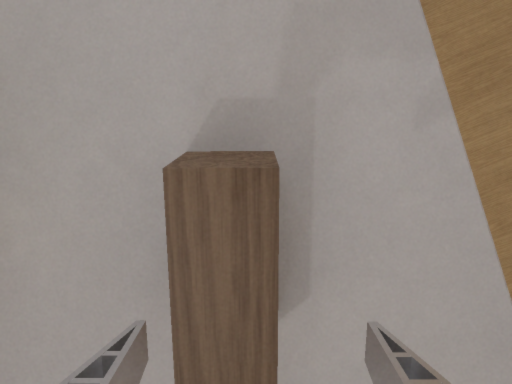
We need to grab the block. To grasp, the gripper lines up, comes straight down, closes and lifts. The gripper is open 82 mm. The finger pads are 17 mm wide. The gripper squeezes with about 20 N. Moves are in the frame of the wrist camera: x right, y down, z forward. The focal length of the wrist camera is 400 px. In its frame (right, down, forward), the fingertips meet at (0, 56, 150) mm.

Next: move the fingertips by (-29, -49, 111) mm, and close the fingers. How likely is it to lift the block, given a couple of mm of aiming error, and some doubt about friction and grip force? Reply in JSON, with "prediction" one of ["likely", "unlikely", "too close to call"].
{"prediction": "too close to call"}
